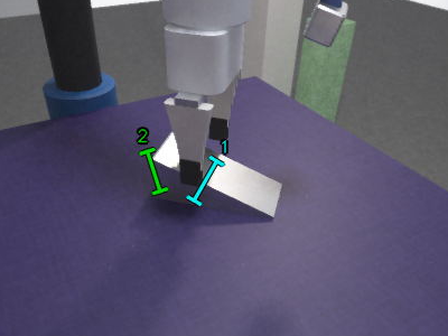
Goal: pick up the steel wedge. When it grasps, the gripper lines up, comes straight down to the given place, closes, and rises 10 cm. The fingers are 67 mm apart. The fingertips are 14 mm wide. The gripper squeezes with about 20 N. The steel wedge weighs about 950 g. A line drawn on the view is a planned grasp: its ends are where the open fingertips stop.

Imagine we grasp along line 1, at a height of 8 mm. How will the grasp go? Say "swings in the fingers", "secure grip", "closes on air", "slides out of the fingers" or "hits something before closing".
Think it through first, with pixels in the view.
Open fingertips: (194, 200) and (216, 161)
Way in: clear.
The fingers overlap it by 22 mm from their tips.
Width at the pads: 50 mm
Once gripped, the pads press on it head-on.
Weight: about 950 g
Center of mass: (203, 176), 1 mm horizontally from the middle of where it's gripped
The pads can hold that.
Answer: secure grip
